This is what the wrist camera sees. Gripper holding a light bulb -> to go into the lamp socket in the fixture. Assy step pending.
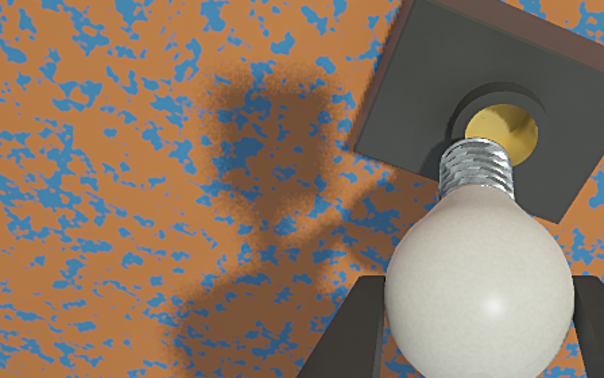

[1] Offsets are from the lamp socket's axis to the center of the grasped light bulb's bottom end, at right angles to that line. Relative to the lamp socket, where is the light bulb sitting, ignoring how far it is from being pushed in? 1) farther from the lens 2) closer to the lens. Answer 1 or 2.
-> 1
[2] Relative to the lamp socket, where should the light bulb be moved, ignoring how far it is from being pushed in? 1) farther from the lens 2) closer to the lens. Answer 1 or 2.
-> 2
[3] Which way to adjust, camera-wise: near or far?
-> Near.
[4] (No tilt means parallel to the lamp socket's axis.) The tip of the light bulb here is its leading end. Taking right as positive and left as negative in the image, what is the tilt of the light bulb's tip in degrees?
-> 5°
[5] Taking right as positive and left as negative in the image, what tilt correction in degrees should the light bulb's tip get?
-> -5°
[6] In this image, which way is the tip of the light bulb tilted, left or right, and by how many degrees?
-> Right, 5 degrees
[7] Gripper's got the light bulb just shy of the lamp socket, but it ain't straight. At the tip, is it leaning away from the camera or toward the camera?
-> Toward
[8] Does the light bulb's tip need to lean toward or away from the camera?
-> It needs to lean away from the camera.
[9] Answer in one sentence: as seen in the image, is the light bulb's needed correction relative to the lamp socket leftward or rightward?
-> Its needed correction is rightward.
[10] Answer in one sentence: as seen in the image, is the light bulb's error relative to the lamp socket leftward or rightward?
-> Its error is leftward.
